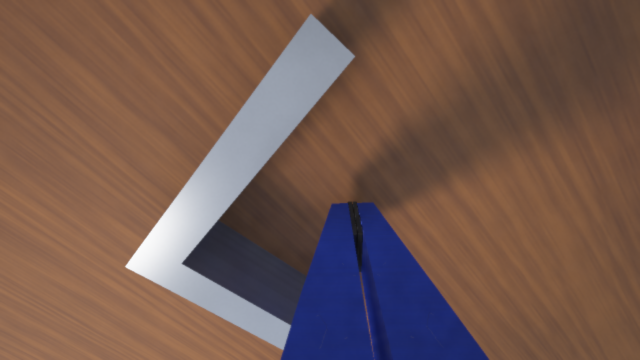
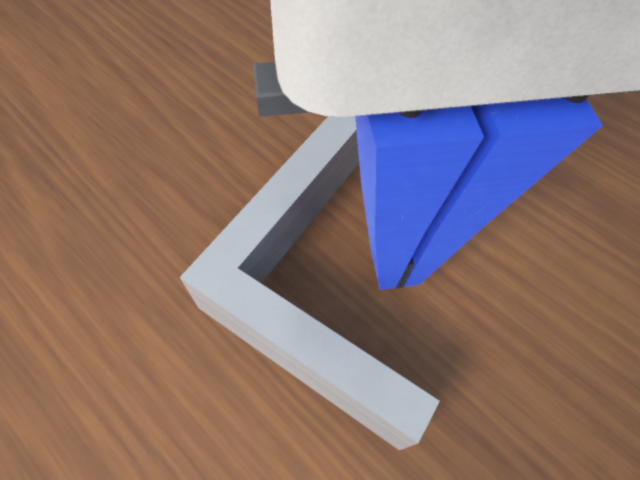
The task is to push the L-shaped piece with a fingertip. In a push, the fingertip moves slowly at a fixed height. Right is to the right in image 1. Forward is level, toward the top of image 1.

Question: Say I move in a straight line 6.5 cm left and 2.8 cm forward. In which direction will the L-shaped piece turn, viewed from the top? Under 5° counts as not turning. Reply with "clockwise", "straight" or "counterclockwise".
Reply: counterclockwise

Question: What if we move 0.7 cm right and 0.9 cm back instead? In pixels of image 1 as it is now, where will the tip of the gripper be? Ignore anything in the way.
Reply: [366, 237]
